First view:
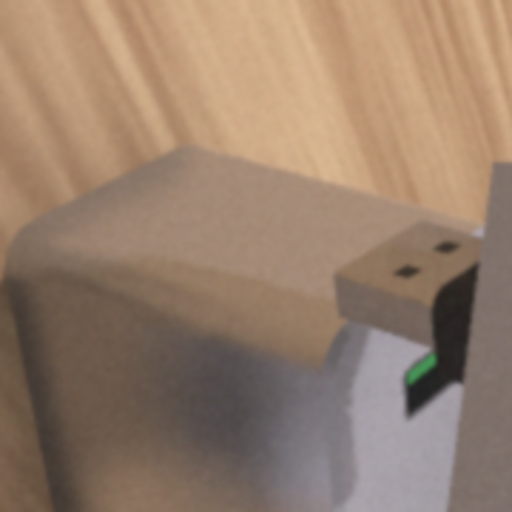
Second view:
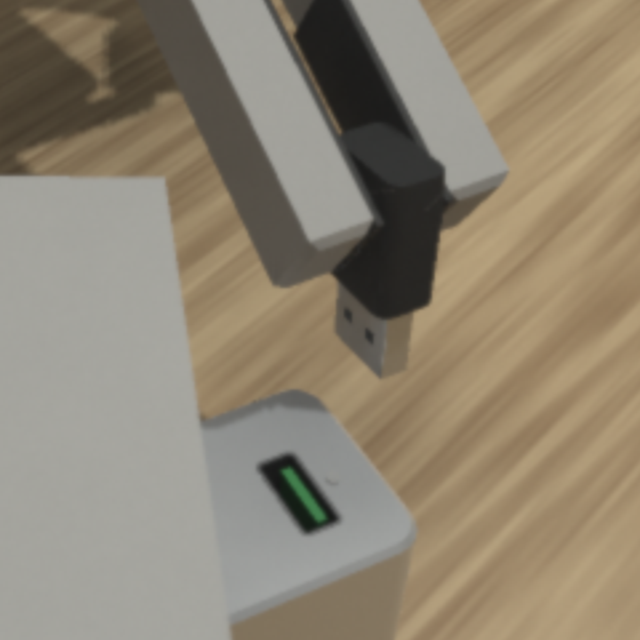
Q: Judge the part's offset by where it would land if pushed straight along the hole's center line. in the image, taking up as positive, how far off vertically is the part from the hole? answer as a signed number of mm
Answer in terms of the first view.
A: +7.4 mm
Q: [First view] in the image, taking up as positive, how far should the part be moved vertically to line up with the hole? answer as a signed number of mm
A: -7.4 mm
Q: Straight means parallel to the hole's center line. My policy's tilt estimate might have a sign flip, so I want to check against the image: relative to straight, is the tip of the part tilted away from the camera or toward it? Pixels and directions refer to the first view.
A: The tip is tilted away from the camera.
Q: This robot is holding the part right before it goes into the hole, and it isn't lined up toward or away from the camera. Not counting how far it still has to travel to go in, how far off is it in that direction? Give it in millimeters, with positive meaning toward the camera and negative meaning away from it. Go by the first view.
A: +23.6 mm
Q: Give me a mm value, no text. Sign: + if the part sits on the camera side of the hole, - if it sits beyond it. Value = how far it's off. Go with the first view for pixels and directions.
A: 23.6
